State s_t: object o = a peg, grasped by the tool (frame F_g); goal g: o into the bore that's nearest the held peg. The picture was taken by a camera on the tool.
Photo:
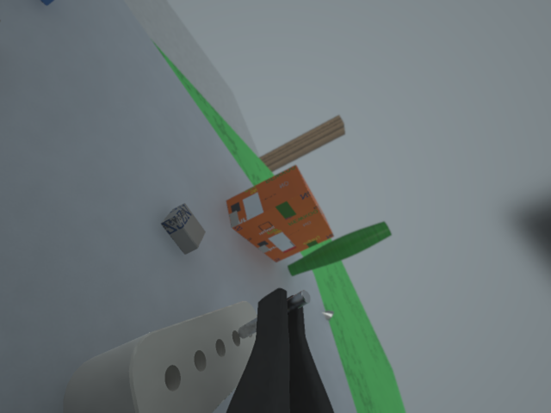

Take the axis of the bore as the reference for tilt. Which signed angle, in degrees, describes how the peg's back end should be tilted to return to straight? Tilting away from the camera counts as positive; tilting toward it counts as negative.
+21°

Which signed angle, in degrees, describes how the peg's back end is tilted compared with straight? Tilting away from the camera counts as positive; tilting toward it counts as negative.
-21°

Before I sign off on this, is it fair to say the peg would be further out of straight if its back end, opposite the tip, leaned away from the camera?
No

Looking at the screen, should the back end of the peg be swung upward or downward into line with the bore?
downward

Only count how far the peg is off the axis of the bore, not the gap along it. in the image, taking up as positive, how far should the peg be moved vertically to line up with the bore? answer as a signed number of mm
-1.2 mm
